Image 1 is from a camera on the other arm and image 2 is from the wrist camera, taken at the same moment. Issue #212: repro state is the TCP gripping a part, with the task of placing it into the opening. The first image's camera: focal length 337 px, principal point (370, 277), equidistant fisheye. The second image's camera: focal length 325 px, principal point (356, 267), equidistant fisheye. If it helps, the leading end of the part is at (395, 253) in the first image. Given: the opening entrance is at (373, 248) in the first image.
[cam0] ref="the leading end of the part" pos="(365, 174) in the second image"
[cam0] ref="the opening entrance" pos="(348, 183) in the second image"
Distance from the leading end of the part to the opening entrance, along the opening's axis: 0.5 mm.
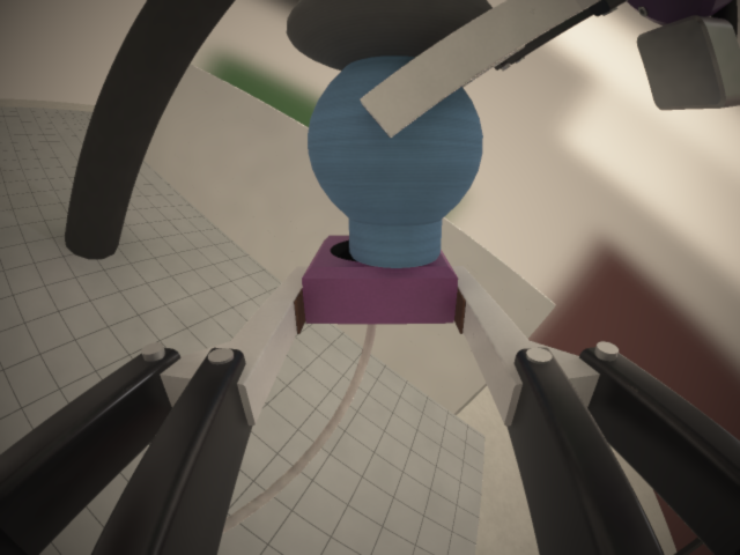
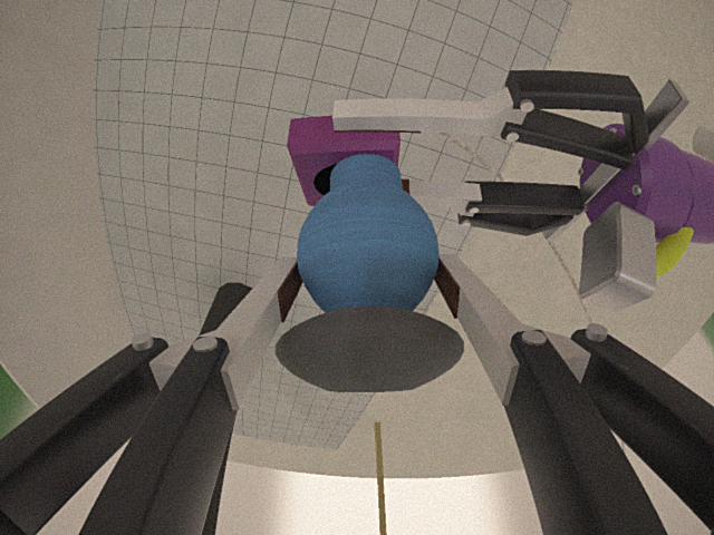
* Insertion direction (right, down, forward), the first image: [0.01, 0.93, 0.36]
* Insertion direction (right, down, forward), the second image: [-0.01, -0.94, 0.33]
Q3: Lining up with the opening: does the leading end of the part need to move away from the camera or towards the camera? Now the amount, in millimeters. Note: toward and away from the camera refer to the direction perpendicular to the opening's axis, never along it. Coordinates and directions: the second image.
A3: Away, 7 mm
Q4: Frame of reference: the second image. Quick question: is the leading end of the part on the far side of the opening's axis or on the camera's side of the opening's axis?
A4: Camera's side
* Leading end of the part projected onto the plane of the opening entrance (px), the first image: (395, 255)
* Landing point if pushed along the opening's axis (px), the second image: (365, 173)
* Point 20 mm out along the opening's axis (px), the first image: (373, 184)
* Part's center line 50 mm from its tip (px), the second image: (369, 305)
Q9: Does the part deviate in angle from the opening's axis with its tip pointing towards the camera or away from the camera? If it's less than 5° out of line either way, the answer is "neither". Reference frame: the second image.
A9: neither
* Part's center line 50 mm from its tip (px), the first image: (394, 78)
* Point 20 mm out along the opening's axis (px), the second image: (348, 228)
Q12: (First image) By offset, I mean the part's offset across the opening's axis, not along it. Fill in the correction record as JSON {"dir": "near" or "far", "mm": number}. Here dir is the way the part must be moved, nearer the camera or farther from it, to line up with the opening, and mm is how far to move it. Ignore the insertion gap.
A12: {"dir": "far", "mm": 7}
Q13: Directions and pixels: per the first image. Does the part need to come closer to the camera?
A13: No.
